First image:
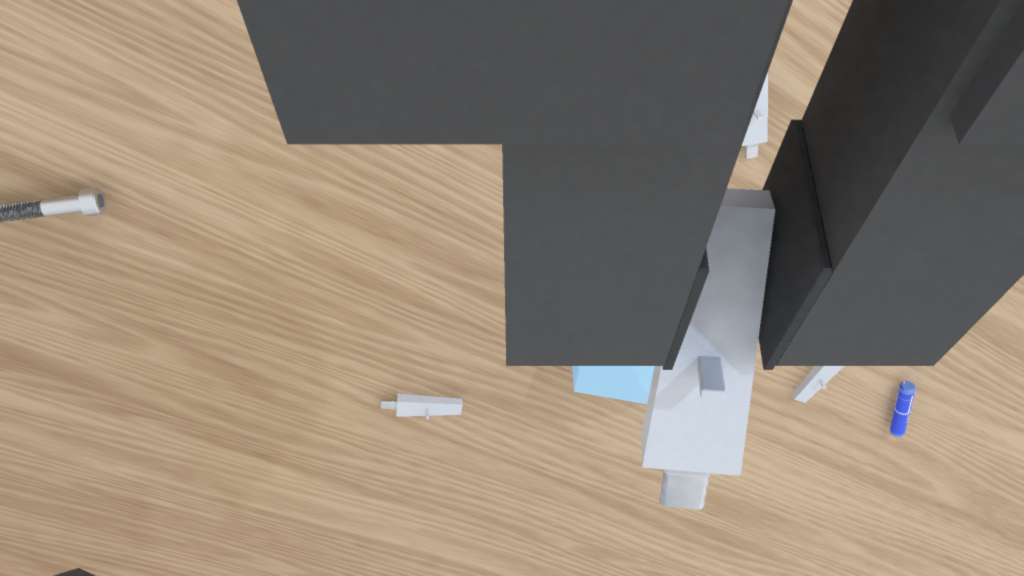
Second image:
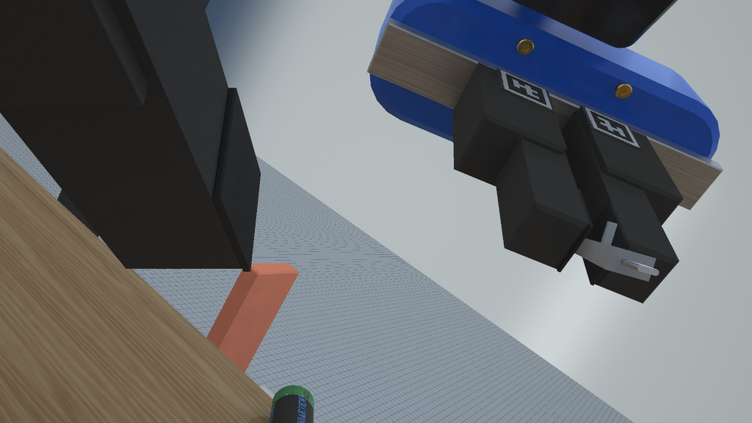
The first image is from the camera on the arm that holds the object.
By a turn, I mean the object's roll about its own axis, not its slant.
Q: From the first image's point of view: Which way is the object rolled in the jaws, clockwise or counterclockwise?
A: clockwise
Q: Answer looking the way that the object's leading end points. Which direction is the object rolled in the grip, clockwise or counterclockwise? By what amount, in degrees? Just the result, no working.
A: clockwise, 6.0°
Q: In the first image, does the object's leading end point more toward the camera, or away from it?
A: away
